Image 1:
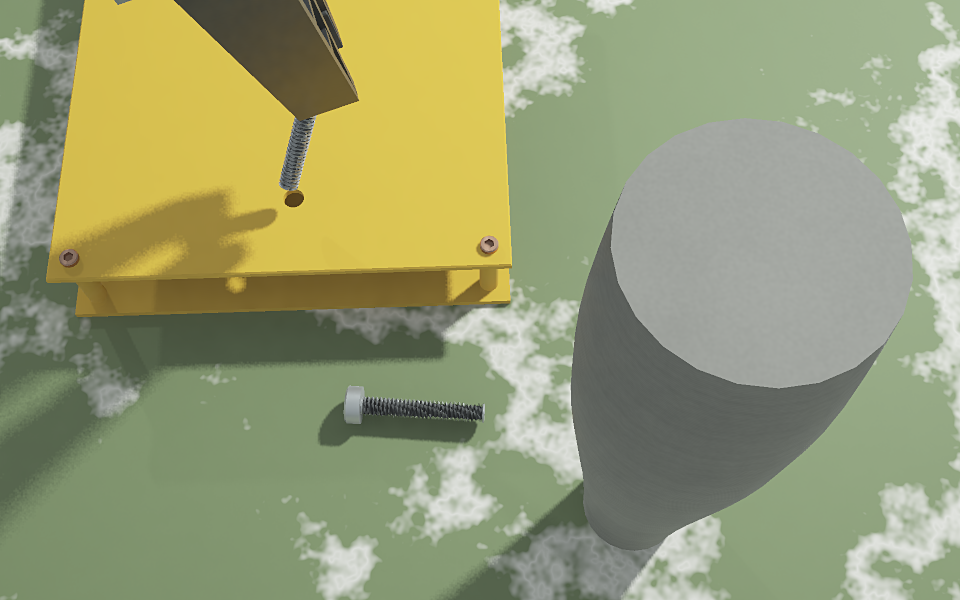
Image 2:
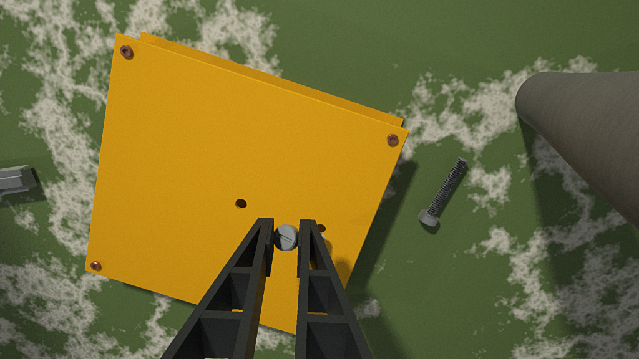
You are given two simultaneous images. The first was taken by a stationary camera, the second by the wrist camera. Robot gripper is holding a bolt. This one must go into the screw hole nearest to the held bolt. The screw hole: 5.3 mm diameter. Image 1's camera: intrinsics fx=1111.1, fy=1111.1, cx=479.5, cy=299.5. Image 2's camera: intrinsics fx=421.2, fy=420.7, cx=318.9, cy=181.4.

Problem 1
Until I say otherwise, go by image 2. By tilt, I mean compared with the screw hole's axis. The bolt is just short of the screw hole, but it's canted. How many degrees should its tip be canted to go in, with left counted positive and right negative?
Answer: +21.7°
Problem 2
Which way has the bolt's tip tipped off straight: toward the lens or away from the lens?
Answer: Away from the lens, by 25.5°.
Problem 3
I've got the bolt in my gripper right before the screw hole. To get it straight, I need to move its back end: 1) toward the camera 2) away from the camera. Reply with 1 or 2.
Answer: 2
